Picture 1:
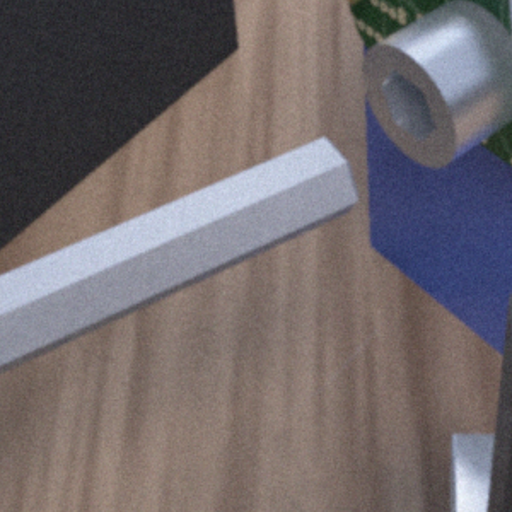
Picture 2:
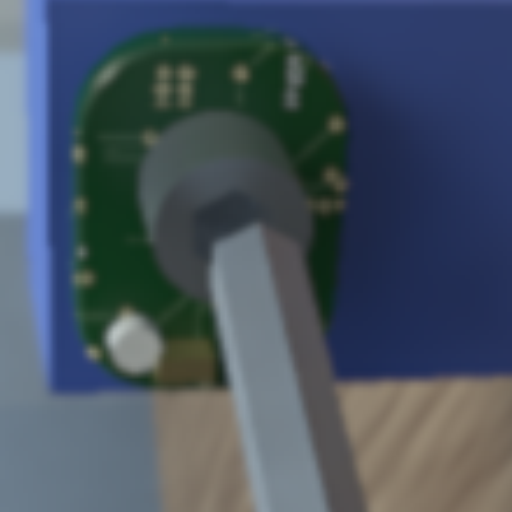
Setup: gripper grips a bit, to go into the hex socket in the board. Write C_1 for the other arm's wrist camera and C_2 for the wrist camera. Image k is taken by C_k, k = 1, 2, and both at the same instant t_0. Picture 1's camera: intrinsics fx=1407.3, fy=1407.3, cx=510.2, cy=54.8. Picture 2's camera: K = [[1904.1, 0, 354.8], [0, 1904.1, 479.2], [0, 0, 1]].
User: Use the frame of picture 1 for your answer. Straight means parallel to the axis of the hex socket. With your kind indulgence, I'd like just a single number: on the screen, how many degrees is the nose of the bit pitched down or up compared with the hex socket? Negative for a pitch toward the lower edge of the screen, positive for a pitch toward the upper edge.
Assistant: -8.1°
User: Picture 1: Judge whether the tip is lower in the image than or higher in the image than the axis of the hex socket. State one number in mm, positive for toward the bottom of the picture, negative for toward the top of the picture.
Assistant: 2.3
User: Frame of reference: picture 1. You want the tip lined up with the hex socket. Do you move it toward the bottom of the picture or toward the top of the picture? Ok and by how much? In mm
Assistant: Up, 2.3 mm
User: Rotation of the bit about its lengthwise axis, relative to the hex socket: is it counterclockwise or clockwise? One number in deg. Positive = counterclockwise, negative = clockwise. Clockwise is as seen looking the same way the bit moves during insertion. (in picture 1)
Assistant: -0.2
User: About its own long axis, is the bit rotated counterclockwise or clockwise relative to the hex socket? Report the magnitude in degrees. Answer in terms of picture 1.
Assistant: Clockwise, 0.2°
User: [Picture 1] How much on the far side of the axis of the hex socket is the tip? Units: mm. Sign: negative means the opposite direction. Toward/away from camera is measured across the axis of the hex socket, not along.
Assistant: -2.1
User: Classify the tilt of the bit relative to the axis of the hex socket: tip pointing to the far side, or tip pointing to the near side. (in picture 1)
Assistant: Near side
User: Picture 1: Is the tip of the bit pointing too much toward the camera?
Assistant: Yes
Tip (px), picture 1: (340, 173)
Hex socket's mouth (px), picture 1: (408, 106)
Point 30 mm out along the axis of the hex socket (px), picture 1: (197, 238)
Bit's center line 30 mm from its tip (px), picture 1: (83, 288)
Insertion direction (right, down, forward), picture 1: [0.70, -0.44, 0.56]
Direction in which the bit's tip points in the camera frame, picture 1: [0.80, -0.34, 0.49]
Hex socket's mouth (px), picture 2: (233, 232)
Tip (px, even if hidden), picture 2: (254, 260)
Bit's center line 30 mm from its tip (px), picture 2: (301, 466)
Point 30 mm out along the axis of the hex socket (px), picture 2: (287, 375)
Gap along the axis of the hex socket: 13.1 mm
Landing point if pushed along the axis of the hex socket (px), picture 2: (232, 204)
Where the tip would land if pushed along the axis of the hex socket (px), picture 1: (426, 118)
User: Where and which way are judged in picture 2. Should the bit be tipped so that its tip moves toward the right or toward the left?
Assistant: Its tip should move toward the left.
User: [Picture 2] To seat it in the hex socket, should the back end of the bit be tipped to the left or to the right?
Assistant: right
